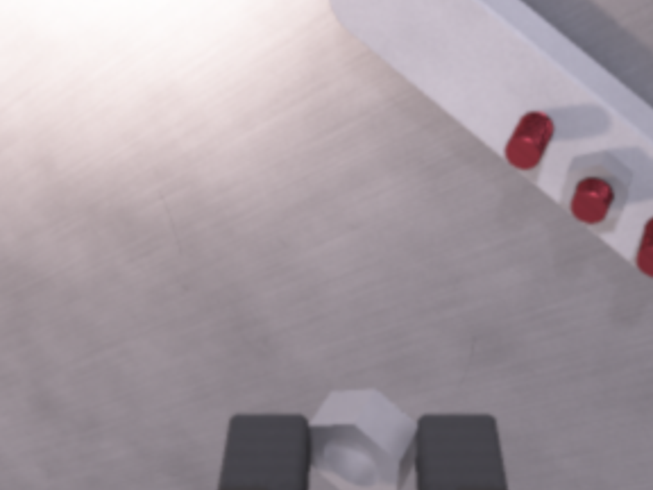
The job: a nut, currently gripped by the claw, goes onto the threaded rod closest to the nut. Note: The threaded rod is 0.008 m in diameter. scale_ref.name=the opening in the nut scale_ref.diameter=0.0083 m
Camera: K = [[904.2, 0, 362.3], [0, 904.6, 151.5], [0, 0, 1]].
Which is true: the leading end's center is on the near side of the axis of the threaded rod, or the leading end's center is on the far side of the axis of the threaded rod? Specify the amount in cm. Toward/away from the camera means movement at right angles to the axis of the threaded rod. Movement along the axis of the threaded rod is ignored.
0.0 cm
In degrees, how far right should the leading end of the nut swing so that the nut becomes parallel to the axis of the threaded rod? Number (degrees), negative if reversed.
-2
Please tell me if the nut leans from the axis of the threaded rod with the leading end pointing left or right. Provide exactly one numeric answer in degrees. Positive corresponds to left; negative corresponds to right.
-2
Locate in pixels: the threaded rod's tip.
(522, 154)
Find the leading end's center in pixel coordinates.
(374, 425)
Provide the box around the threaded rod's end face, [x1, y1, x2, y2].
[503, 137, 540, 170]
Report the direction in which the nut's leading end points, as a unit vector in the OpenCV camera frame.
[0.43, -0.47, 0.77]
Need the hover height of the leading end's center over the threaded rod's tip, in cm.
7.9 cm
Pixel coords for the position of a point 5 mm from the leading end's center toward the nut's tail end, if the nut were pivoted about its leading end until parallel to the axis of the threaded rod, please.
(359, 452)
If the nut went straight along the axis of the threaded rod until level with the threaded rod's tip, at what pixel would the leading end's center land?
(520, 151)
